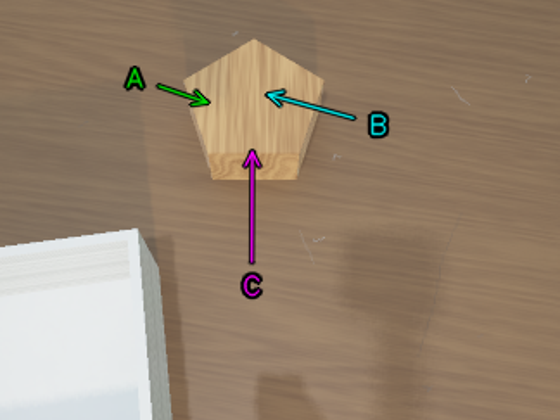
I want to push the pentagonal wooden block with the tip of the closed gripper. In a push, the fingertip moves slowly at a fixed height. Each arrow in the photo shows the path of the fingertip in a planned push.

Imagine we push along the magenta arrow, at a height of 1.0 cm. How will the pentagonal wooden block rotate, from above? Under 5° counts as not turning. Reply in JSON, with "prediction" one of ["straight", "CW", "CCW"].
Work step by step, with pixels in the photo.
The push goes from [251, 262] to [252, 152].
In the photo, it goes mostly up.
The center of mass is at [254, 115].
The push's line passes through the center of mass.
Pushing up, through the center of mass, slides it with almost no turn.
Answer: {"prediction": "straight"}
